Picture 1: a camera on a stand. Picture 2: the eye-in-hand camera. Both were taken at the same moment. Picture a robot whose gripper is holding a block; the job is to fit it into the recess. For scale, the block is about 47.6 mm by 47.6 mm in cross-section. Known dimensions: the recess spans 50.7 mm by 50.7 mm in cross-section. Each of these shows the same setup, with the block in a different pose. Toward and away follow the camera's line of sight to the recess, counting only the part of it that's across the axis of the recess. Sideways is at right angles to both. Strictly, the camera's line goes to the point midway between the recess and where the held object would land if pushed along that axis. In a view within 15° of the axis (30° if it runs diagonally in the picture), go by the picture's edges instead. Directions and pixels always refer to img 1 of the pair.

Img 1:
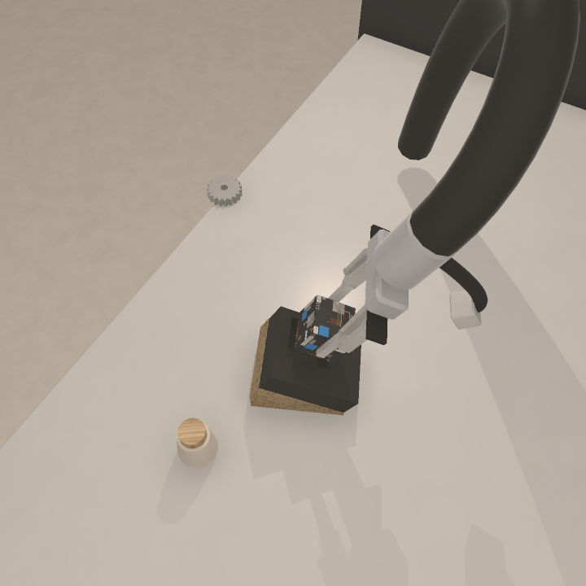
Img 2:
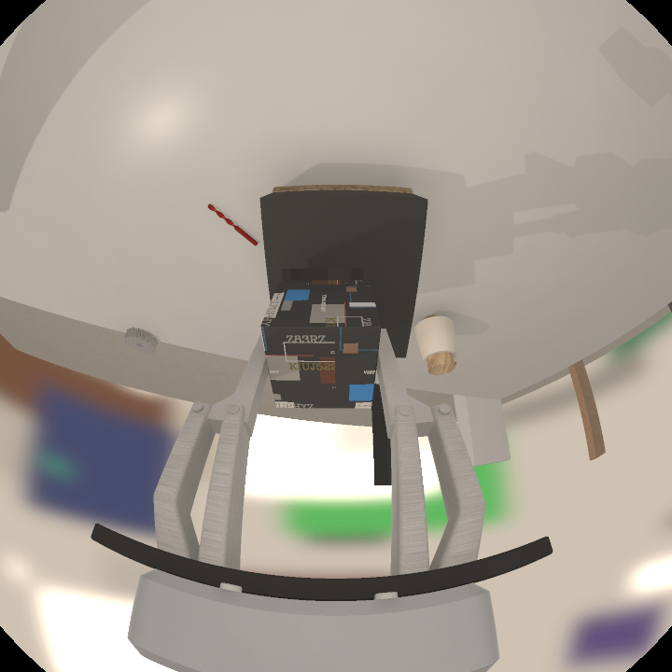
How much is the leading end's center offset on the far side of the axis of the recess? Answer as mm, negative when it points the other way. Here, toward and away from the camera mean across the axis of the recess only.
0.0
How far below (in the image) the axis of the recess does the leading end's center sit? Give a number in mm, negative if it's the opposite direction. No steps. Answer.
0.0
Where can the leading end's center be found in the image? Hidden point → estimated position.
(315, 337)
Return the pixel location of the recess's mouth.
(309, 342)
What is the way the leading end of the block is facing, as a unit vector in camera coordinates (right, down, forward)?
[-0.43, 0.45, 0.78]

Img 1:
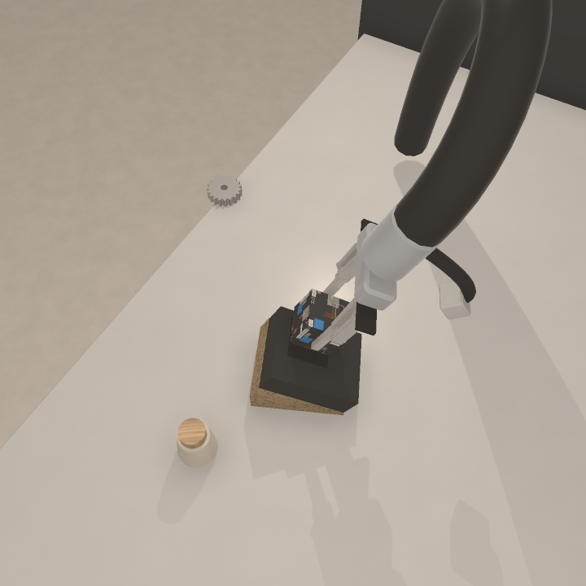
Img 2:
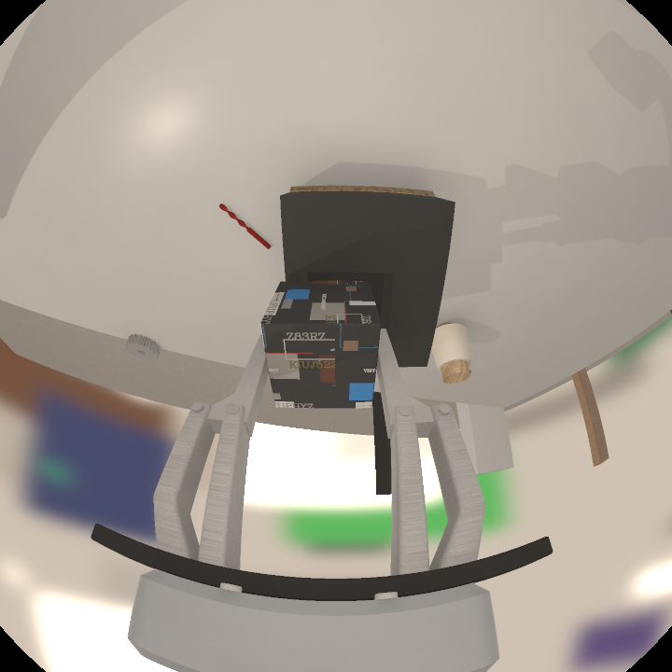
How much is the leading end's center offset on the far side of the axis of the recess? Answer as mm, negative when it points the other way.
9.3
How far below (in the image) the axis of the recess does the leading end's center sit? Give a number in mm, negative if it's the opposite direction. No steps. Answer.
-9.0
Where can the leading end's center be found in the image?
(310, 331)
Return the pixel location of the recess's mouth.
(309, 342)
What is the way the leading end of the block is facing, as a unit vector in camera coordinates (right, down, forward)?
[-0.43, 0.45, 0.78]

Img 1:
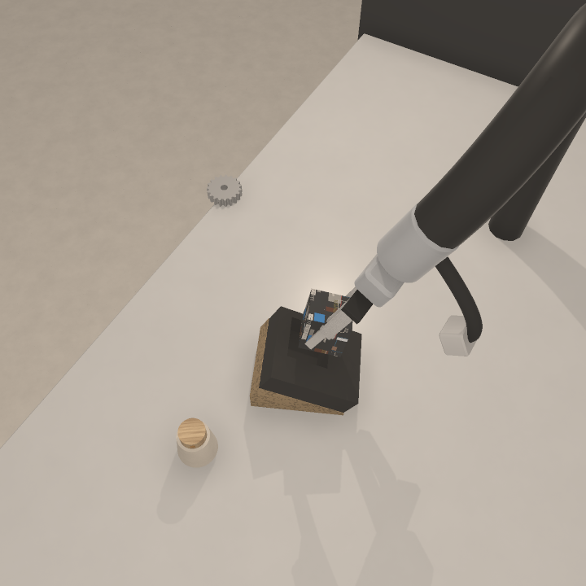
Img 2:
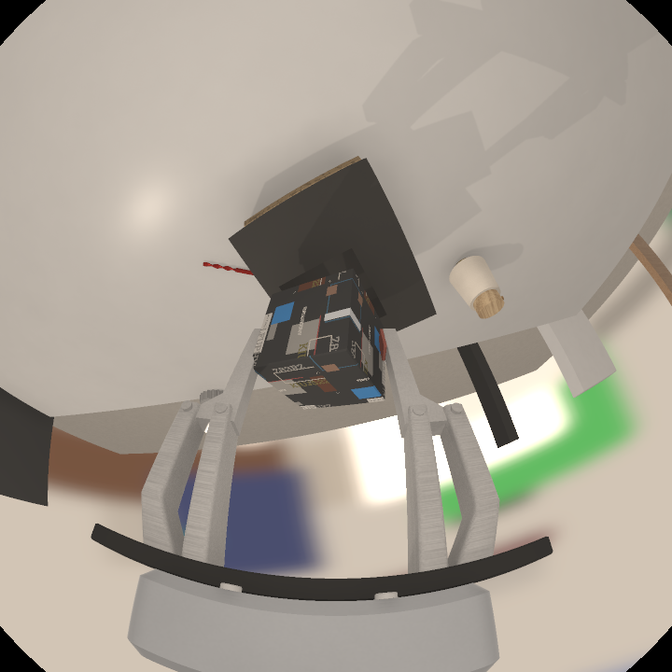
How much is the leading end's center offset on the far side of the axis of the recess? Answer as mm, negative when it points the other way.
2.5
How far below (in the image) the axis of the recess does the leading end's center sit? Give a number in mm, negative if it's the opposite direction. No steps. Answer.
3.3
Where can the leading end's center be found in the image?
(320, 336)
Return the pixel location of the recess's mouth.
(309, 342)
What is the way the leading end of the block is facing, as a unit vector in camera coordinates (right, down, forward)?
[-0.22, 0.69, 0.69]
